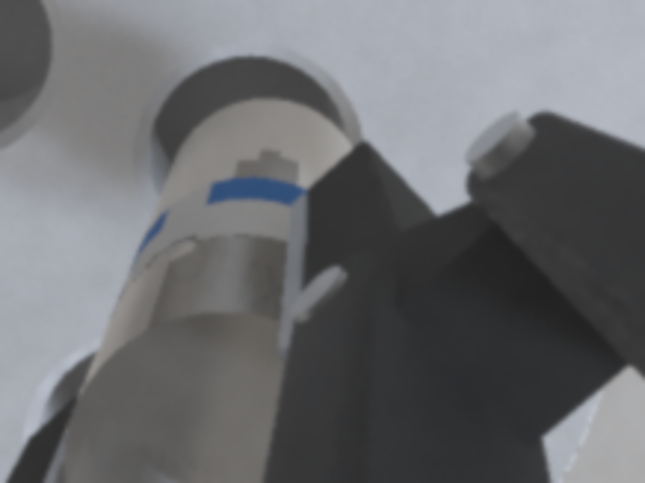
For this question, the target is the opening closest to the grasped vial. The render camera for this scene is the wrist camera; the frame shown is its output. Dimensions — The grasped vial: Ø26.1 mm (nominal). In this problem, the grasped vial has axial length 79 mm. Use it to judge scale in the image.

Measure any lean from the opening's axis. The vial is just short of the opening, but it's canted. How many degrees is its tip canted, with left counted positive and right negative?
-5°

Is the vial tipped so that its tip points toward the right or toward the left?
Its tip points toward the right.

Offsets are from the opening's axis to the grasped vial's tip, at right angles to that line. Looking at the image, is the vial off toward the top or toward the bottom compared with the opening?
It's off toward the bottom of the image.

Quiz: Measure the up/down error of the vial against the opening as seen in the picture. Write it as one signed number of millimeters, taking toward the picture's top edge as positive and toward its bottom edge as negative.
-2.0 mm

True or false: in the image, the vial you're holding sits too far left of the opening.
False

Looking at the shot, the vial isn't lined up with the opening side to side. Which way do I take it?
Left

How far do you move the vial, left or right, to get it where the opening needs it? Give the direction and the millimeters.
1.8 mm left

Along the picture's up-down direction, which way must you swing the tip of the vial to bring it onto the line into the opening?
Downward
